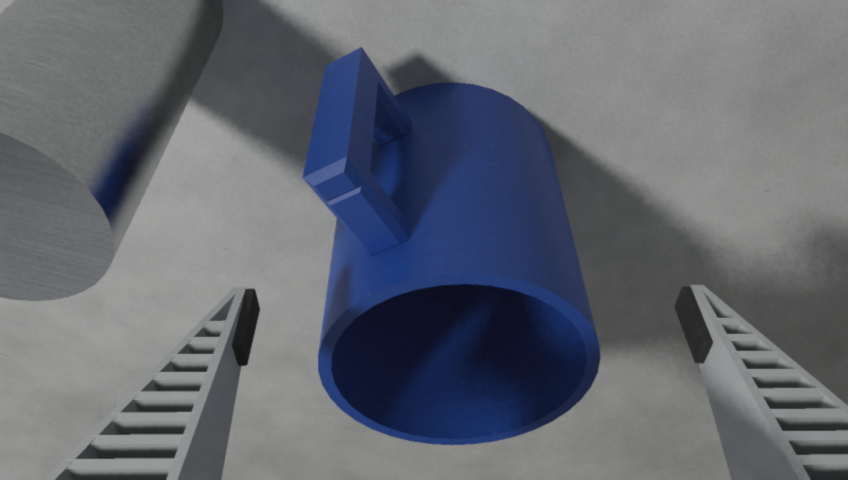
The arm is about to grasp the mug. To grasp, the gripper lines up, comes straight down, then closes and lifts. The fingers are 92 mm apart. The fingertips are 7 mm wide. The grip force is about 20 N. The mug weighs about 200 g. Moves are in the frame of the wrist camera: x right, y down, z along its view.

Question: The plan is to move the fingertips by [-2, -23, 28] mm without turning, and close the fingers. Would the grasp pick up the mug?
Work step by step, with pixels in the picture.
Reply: Open fingertips: [277, 200] and [630, 198]
Their height above the table: 56 mm
Way in: clear.
The fingers overlap it by 29 mm from their tips.
Width at the pads: 35 mm
Once gripped, the pads press on it head-on.
Weight: about 200 g
Center of mass: [442, 232], 29 mm horizontally from the middle of where it's gripped
The pads can hold that.
Answer: Yes
